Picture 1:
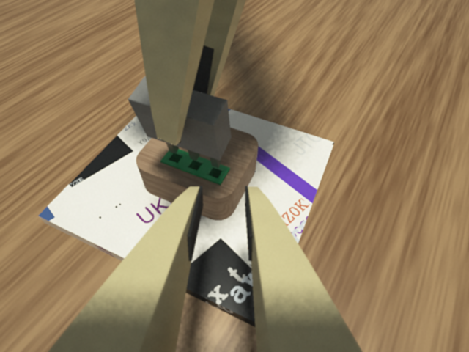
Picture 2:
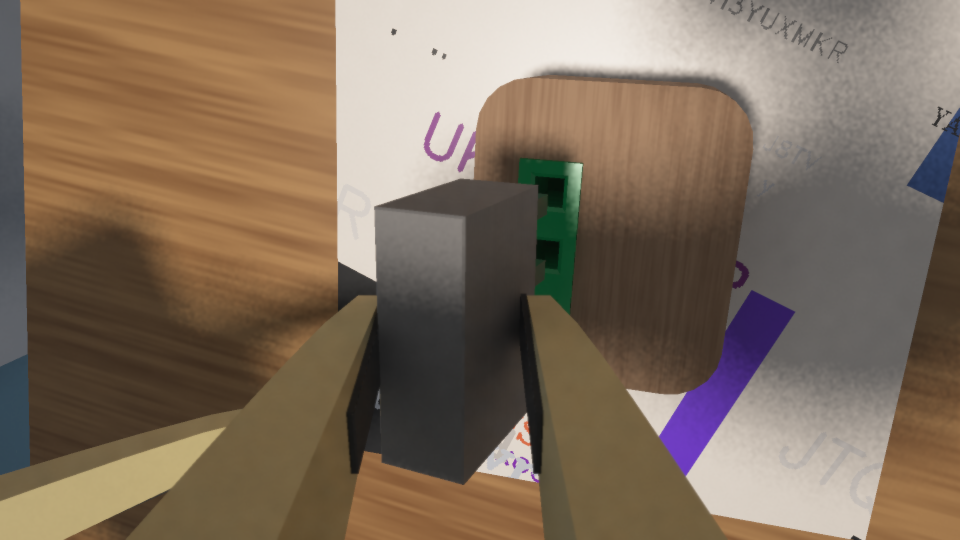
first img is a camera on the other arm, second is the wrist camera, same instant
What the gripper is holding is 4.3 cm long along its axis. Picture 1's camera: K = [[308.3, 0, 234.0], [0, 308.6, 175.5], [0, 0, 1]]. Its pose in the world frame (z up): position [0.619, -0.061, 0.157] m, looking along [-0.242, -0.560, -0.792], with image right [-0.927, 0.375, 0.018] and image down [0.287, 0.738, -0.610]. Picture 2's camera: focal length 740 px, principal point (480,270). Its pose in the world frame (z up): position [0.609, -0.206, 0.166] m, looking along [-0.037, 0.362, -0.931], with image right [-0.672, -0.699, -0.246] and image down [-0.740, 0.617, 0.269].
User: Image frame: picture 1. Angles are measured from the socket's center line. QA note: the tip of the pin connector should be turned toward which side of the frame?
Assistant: Left
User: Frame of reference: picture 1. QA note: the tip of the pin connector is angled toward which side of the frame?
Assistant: Right
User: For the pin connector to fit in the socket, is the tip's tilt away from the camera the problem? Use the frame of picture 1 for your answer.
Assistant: Yes
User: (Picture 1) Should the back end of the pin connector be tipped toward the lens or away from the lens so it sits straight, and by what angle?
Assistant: Away from the lens, 9°
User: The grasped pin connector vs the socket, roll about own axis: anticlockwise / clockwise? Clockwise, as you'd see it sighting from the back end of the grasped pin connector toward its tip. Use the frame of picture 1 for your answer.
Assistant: anticlockwise
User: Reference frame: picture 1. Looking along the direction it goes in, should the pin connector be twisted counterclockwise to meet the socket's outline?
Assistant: No.
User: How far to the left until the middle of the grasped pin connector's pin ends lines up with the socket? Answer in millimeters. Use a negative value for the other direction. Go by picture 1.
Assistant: 0.5
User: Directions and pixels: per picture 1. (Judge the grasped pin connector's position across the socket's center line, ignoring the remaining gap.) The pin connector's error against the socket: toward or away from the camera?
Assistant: Toward
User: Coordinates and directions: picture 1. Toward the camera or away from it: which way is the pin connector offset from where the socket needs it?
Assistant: Toward
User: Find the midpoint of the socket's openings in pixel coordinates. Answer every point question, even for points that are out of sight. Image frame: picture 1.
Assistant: (195,164)
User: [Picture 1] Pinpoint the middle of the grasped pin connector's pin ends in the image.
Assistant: (195,156)
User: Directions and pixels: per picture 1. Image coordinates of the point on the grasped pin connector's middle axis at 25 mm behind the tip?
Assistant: (185,127)
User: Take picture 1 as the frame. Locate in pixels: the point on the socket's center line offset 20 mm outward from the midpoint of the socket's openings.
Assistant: (191,137)
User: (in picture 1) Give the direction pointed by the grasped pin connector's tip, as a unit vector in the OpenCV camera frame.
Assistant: [0.05, 0.47, 0.88]
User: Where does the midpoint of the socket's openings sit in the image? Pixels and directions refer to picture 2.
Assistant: (543,255)
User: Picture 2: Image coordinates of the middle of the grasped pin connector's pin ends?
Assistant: (535,268)
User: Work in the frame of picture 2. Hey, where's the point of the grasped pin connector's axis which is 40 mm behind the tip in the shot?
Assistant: (430,342)
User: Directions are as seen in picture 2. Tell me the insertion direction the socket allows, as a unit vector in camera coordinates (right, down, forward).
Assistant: [0.25, -0.27, 0.93]
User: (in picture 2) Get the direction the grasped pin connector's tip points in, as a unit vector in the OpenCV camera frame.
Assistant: [0.42, -0.25, 0.87]
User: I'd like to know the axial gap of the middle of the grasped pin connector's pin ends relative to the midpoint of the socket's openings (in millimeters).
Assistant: 6.6 mm
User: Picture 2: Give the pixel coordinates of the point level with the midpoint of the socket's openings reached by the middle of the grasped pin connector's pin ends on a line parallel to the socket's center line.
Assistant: (541,259)
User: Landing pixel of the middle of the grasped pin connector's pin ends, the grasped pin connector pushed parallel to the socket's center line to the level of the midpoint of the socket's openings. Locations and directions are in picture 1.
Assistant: (196,165)
